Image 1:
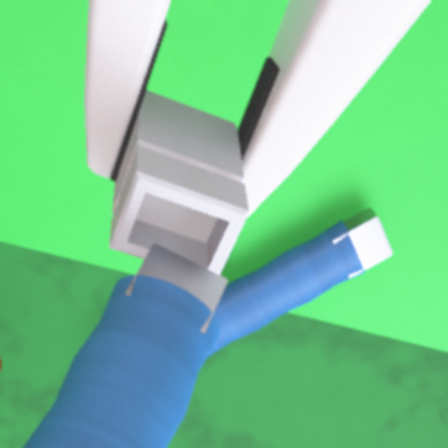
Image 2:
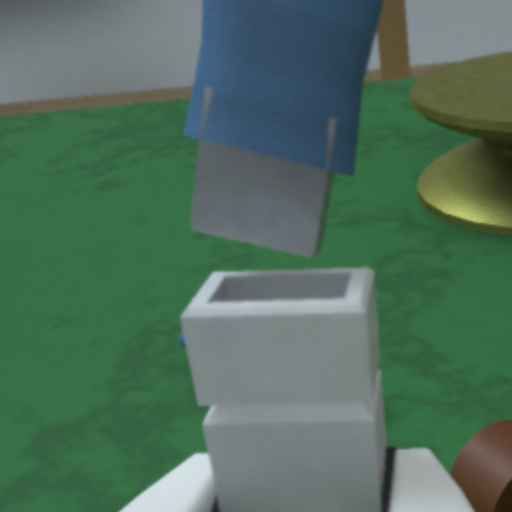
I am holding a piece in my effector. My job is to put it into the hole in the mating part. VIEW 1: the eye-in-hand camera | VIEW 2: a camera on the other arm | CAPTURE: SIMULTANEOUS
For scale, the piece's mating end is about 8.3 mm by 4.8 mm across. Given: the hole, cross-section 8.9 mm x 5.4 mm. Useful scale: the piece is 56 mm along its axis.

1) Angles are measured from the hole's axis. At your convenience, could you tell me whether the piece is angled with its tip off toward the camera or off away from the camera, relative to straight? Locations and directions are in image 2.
Toward

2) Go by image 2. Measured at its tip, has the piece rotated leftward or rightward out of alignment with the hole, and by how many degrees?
Leftward, 17°

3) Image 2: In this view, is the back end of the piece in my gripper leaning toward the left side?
No

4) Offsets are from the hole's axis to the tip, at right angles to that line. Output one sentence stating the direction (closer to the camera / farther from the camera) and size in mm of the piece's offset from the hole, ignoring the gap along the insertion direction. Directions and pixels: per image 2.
The piece is 3.7 mm farther from the camera.

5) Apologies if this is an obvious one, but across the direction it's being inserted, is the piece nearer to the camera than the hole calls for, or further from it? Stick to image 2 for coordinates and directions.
further

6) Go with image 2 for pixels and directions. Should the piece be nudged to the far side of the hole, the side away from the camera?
No

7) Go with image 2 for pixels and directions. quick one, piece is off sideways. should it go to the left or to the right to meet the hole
to the right

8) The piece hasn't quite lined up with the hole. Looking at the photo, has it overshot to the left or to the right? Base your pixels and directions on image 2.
It has overshot to the left.

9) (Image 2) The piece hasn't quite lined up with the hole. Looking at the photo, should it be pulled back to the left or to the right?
It should be pulled back to the right.
